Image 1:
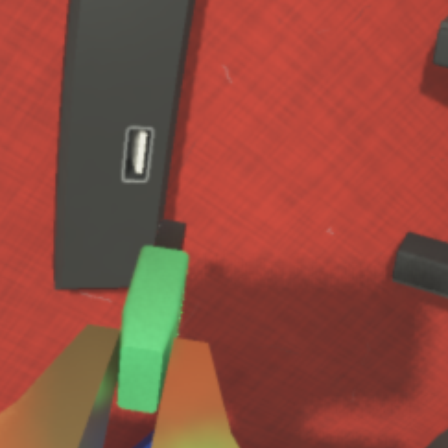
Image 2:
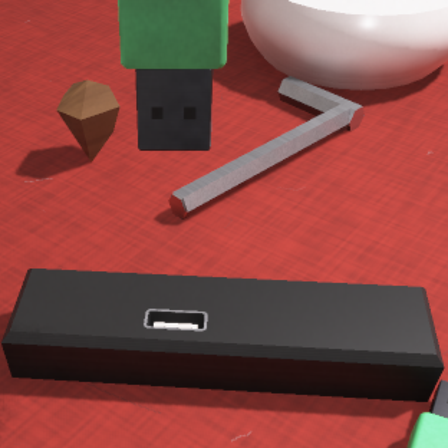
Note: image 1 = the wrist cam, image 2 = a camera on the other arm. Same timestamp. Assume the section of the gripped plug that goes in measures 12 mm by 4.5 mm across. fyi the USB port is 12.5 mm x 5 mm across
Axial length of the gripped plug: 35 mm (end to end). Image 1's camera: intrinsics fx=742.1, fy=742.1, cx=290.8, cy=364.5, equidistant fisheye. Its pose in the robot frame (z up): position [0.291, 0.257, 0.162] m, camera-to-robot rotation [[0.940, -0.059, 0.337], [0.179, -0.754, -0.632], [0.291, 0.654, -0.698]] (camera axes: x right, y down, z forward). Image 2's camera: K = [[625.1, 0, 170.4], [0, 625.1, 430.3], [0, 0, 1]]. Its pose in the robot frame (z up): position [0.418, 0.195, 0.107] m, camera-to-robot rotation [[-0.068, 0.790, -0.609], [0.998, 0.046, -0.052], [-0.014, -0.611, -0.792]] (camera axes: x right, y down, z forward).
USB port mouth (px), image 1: (137, 155)
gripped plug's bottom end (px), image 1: (170, 248)
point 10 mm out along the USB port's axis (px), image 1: (143, 175)
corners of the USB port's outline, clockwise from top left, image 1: (129, 128), (151, 129), (145, 180), (123, 179)
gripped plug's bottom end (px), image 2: (175, 148)
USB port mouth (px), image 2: (175, 319)
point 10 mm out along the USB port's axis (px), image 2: (175, 283)
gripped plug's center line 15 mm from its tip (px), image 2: (174, 44)
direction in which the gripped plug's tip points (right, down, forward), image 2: [0.01, 0.82, 0.58]
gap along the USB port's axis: 39.5 mm
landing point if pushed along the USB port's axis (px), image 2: (176, 322)
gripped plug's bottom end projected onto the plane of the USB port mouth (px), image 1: (141, 154)

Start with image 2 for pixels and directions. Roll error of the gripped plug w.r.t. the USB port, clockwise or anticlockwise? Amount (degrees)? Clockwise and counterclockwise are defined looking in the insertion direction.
0°

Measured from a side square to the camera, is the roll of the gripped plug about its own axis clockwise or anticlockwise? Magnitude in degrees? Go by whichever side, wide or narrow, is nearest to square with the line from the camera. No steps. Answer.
5° clockwise

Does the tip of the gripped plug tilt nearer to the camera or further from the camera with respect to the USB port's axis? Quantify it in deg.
17° nearer

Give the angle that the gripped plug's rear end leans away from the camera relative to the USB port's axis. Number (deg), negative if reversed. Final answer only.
17
